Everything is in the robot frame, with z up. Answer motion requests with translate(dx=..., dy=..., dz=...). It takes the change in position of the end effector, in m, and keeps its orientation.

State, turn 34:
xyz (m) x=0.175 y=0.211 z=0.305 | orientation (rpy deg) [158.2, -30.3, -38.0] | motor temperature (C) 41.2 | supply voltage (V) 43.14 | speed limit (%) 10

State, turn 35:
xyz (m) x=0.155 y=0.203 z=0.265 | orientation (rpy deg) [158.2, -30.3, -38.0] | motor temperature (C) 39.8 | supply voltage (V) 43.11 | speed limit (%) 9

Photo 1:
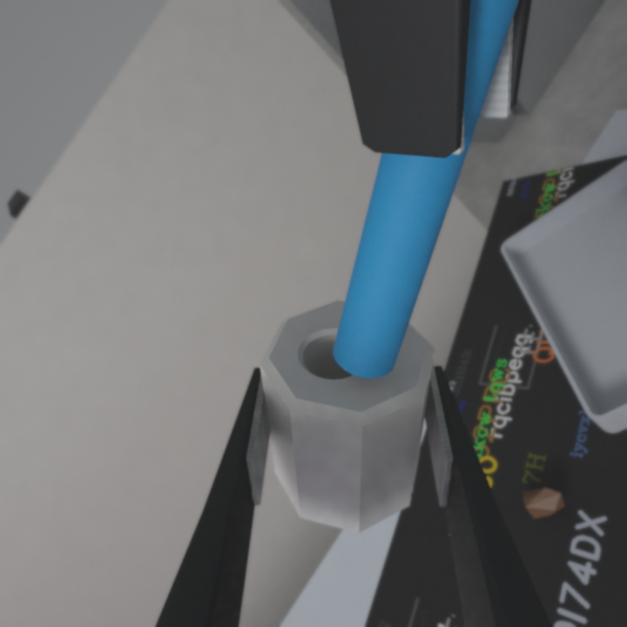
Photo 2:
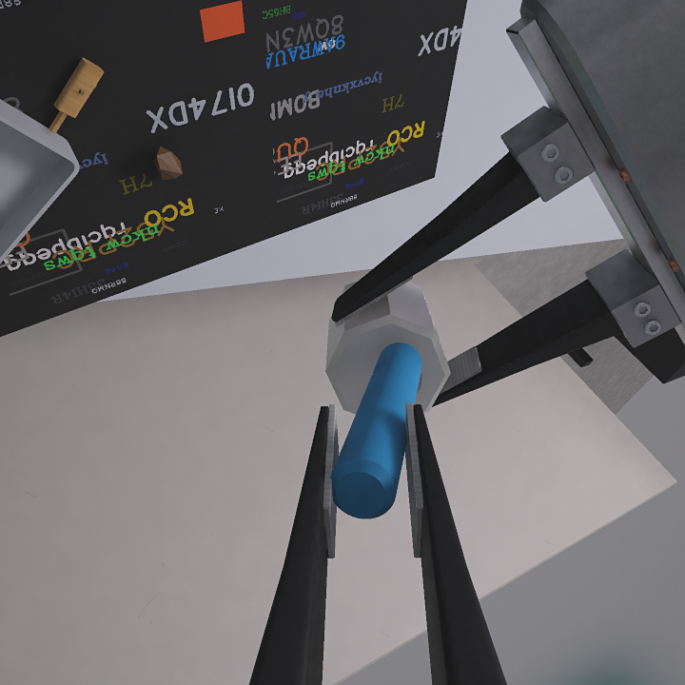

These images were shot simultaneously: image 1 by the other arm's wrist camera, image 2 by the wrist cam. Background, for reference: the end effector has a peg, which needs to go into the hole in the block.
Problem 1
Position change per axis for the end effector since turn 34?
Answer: x=-0.020 y=-0.008 z=-0.040
